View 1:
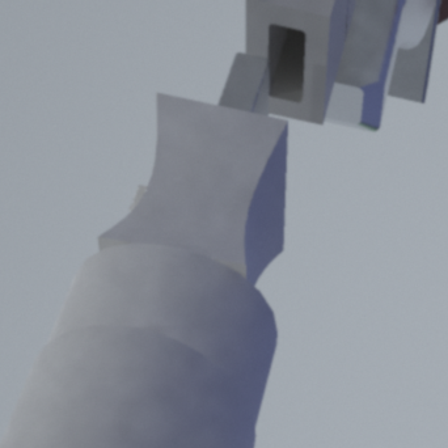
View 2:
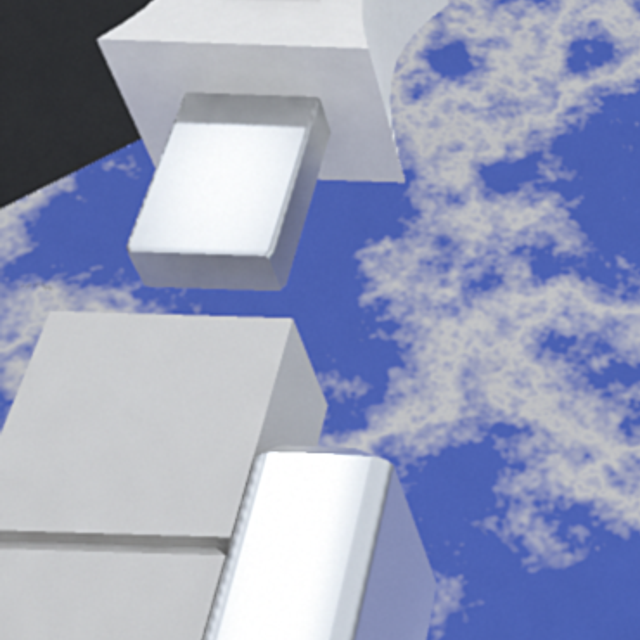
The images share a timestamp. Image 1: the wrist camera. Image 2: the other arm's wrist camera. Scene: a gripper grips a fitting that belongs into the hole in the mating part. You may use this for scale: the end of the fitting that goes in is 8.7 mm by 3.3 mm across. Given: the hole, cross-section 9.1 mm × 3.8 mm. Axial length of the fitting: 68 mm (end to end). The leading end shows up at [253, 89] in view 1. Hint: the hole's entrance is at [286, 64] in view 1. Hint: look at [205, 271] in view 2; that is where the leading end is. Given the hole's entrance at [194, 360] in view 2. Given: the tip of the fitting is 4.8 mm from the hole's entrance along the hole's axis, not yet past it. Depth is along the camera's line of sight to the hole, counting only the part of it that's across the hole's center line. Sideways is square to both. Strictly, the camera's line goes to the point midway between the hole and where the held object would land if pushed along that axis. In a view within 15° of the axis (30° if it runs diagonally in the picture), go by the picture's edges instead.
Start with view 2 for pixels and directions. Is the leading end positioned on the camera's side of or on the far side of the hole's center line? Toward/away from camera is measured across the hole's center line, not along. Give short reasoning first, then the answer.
View 2: leading end at [205, 271], hole at [194, 360]
View 1: leading end at [253, 89], hole at [286, 64]
Let g be the gap along the axis, d the offset away from view 2's camera, and s the offset to the right in view 2
s ≈ -0.9 mm
In view 2 it looks 5.3 mm out along the axis: 0.83 g - 0.56 d = 5.3
In view 1 it looks -2.3 mm across the axis (right is positive): 0.77 d + 0.63 s = -2.3
Solving: g = 4.9 mm, d = -2.3 mm
So: Camera's side
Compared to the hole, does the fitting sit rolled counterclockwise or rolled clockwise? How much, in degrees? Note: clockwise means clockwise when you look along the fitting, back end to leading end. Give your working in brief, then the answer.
Across its leading end, its midline runs from [136, 269] to [275, 273]
Matched to the hole, that would run from [136, 269] to [275, 273]
So it's rolled about 0°
So: 0 degrees
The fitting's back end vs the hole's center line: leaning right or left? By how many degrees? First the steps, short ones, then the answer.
Leading end at [205, 271]
20 mm back along its center line: [281, 47]
If it were straight, that would be at [280, 46]
The difference has a component of 0.6 px right
At about 16.15 px/mm, that's 0.6 / 16.15 = 0.0 mm
Its back end leans asin(0.0 / 20) = 0° that way
So: 0 degrees
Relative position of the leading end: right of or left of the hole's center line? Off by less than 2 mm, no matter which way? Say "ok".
ok
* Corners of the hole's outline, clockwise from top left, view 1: [268, 22], [306, 31], [302, 103], [267, 96]
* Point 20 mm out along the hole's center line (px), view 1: [245, 192]
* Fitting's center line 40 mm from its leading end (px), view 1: [153, 390]
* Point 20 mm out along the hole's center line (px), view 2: [271, 123]
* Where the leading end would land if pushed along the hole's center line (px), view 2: [184, 334]
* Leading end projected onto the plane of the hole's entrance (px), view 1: [262, 60]
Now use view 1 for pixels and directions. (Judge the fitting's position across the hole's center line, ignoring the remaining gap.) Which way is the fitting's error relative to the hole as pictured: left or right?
Left
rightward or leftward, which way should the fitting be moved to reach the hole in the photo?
rightward
